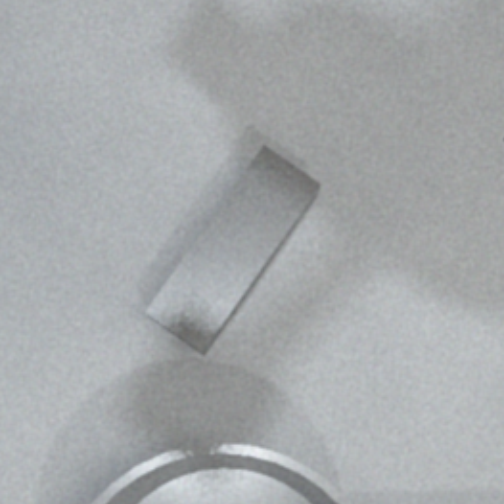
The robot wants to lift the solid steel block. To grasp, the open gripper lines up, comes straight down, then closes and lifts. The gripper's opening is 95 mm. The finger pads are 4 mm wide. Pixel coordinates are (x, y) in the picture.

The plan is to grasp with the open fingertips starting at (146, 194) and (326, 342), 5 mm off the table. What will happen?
It's held firmly, and lifts cleanly.
